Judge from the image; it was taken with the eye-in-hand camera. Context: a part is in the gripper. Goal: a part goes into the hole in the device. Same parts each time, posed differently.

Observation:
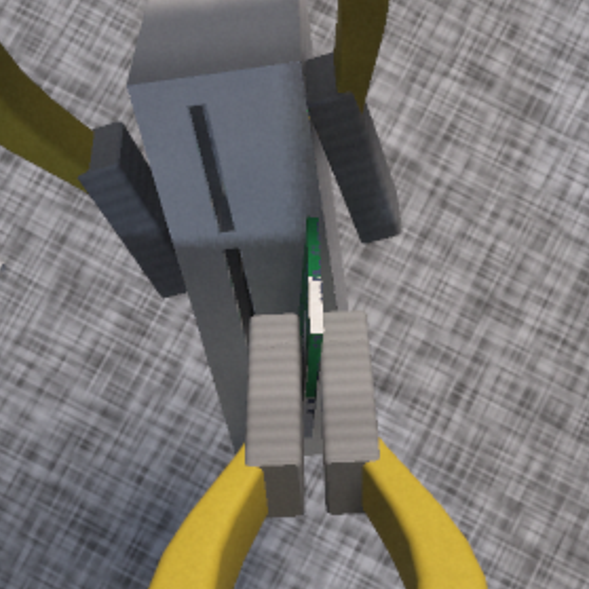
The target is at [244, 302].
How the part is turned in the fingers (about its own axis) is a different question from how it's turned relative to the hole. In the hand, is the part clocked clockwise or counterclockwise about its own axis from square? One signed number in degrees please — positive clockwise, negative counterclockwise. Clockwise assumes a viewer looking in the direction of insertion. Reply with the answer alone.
7
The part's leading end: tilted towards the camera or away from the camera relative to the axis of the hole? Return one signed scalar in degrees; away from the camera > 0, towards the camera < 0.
0
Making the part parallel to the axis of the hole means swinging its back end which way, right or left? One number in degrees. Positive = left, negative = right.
0
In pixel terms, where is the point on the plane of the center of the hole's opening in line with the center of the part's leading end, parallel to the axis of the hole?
[307, 266]
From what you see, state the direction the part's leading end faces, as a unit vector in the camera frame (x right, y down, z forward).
[-0.03, -0.73, 0.69]

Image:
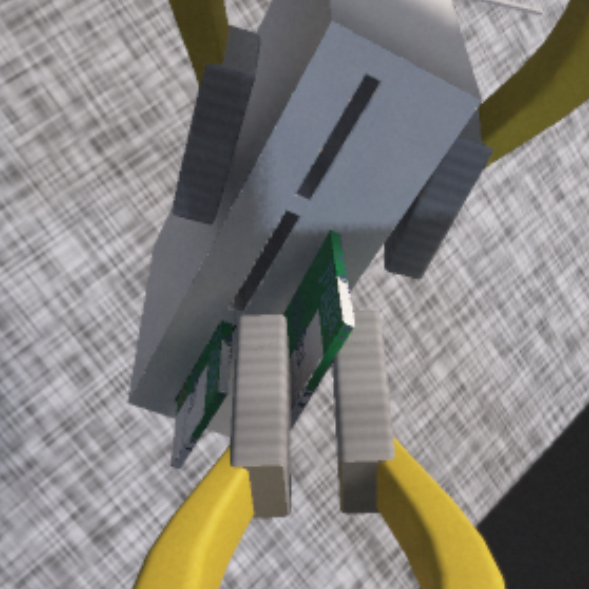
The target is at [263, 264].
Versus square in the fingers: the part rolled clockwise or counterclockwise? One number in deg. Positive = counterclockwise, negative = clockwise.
-29
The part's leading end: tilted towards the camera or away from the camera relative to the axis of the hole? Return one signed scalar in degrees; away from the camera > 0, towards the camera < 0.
8
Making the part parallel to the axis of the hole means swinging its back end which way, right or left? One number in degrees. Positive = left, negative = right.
2
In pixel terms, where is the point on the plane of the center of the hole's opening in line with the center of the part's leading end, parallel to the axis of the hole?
[305, 278]
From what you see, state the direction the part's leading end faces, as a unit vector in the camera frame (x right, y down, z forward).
[-0.06, -0.62, 0.78]

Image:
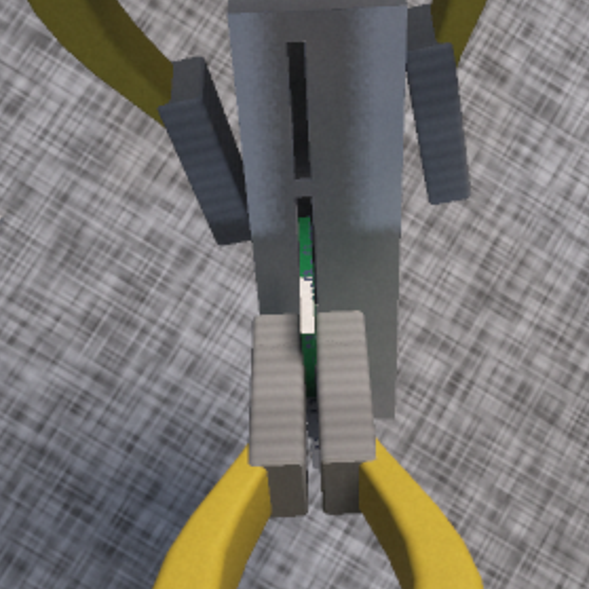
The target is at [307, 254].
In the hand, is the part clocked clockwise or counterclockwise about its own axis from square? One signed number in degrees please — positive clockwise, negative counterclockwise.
0
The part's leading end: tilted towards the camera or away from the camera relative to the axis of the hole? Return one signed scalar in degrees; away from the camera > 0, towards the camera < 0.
0
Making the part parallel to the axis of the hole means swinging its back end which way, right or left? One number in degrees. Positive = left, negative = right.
0
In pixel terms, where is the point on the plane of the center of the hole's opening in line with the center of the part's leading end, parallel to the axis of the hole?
[307, 254]
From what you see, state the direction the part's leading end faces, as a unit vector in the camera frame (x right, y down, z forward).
[-0.03, -0.73, 0.69]

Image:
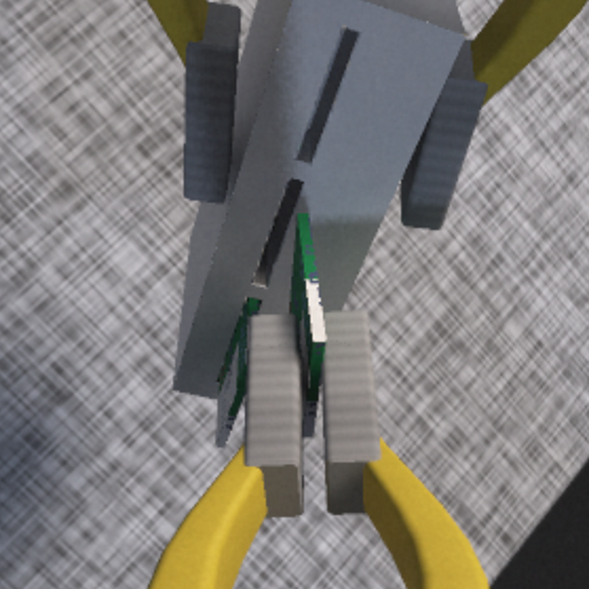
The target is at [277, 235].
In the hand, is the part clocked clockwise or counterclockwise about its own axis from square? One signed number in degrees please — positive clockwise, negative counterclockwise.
7
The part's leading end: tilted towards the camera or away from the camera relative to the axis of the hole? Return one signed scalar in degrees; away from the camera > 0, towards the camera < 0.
-4
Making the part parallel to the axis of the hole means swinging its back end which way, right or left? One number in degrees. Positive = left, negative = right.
4
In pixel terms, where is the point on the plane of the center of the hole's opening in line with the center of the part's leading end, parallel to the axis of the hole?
[298, 244]
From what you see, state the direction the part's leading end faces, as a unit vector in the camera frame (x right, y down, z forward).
[-0.10, -0.78, 0.62]

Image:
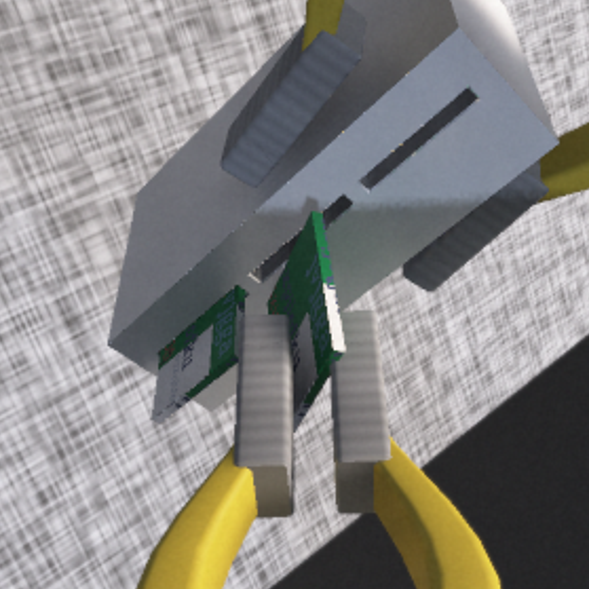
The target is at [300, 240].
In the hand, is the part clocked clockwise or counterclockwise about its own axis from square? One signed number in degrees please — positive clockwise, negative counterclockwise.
24
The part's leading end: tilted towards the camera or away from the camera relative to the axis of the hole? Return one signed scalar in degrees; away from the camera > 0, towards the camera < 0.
-9
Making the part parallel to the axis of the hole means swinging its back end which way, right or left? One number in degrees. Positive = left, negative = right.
5
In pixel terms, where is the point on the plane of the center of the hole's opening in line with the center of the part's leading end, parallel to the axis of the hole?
[293, 246]
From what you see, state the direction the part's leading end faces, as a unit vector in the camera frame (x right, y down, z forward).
[-0.11, -0.82, 0.57]

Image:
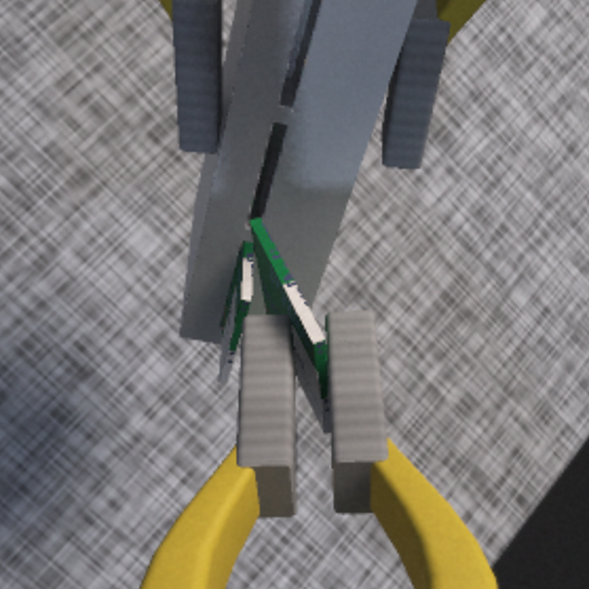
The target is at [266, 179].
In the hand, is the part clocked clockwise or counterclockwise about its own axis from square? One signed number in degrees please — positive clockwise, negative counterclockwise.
-3
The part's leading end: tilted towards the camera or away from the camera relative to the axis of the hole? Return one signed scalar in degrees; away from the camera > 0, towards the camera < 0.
-4
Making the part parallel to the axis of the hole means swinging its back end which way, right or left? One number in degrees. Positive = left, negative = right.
19
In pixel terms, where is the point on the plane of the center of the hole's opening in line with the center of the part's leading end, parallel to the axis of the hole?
[265, 187]
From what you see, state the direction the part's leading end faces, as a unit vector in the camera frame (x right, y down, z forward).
[-0.36, -0.73, 0.58]

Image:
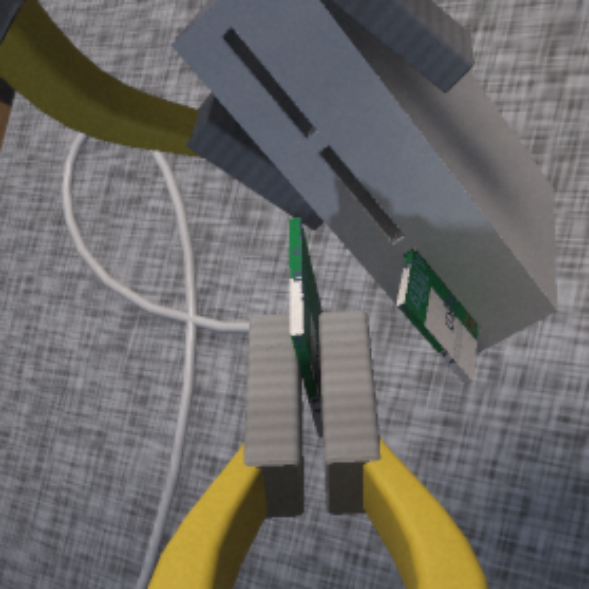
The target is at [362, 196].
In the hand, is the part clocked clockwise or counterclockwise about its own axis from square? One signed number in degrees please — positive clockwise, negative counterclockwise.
-8
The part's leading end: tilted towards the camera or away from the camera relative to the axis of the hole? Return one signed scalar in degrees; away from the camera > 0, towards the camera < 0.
-2
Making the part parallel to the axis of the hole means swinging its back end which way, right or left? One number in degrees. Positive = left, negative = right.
12
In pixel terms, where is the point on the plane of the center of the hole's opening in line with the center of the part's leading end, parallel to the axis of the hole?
[330, 204]
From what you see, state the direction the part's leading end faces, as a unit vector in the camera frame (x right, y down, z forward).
[-0.03, -0.73, 0.69]

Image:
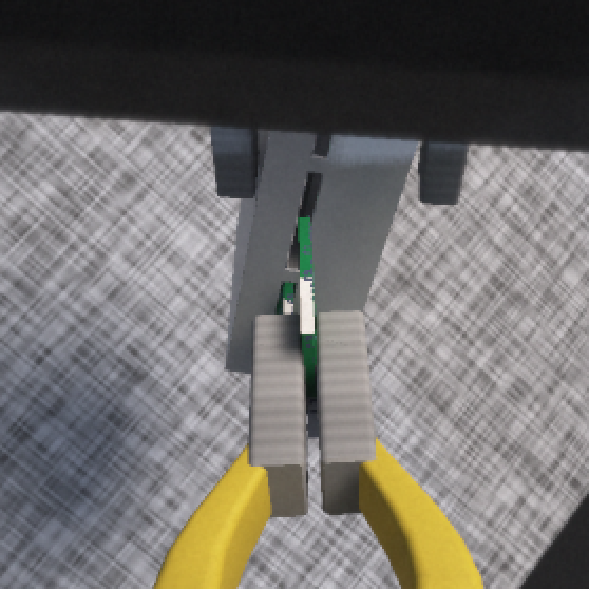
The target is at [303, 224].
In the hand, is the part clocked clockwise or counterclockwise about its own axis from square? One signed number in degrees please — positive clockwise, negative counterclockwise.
0
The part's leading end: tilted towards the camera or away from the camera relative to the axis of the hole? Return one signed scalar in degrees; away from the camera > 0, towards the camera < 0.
3
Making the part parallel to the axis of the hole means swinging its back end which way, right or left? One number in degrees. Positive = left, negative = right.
1
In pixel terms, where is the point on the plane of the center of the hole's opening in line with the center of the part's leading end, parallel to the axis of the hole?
[308, 204]
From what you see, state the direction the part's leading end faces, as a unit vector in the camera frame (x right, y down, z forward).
[-0.03, -0.73, 0.69]
